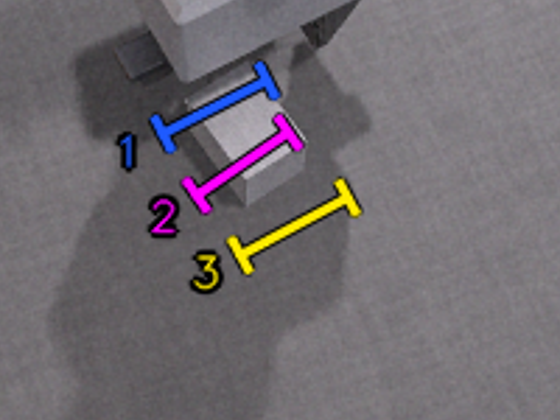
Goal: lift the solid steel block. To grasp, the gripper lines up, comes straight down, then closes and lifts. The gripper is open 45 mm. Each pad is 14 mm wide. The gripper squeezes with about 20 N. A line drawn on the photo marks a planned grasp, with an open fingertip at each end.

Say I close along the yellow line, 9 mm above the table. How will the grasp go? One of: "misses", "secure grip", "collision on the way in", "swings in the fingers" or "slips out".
misses
